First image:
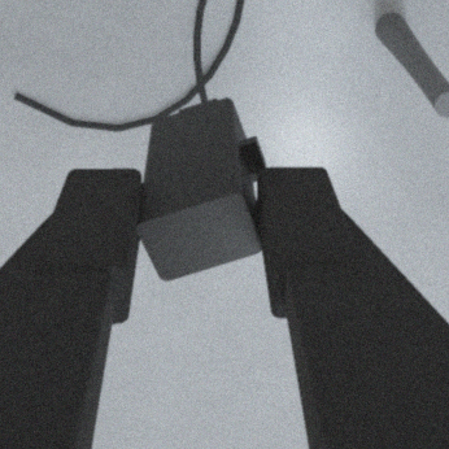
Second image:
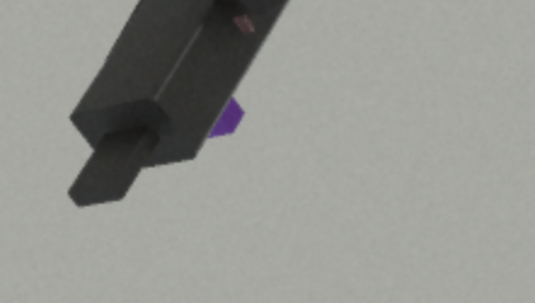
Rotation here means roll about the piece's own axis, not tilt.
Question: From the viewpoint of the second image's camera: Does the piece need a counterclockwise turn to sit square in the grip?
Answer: yes
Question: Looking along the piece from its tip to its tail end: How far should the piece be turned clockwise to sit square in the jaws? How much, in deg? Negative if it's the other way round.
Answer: -20
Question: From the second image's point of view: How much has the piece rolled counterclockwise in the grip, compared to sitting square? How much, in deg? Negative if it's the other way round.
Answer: -20
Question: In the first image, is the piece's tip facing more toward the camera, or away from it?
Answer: away
